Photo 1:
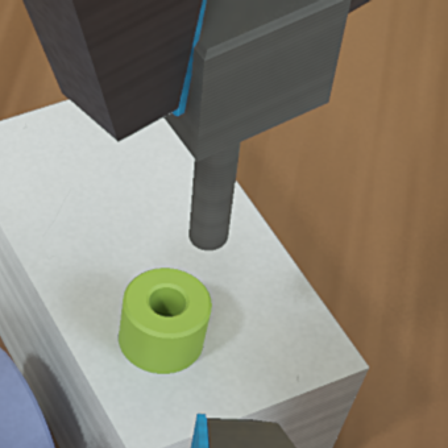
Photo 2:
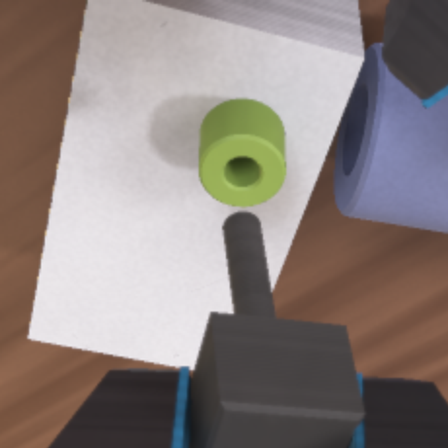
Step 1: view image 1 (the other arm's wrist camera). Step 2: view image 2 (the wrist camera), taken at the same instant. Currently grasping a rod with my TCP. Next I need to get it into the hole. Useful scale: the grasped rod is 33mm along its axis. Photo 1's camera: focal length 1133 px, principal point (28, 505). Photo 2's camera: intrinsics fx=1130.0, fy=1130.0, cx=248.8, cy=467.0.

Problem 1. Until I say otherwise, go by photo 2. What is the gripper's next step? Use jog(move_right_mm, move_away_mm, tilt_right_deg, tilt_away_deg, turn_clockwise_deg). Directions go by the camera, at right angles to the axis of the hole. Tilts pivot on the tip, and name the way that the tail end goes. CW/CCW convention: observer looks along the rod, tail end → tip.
jog(0.1, 3.9, -6, -1, 0)
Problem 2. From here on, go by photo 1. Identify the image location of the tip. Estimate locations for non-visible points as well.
(208, 236)
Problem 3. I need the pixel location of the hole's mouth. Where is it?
(167, 300)
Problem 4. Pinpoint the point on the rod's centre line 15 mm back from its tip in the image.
(218, 135)
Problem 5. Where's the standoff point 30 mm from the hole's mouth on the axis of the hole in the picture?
(202, 100)
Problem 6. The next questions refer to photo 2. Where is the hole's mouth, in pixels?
(242, 173)
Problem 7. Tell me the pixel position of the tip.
(241, 225)
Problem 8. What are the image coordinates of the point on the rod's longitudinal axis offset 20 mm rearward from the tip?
(260, 356)
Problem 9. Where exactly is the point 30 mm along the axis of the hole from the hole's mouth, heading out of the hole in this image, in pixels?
(241, 351)
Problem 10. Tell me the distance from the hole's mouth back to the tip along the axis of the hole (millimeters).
14.4
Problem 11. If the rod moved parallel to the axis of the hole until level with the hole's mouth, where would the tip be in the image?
(241, 146)
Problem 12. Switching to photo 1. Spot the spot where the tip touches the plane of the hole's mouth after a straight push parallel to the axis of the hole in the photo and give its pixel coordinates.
(190, 320)
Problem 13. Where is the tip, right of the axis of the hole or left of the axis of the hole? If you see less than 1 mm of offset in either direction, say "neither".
Right
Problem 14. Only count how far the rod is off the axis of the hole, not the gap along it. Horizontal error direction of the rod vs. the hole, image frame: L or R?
R
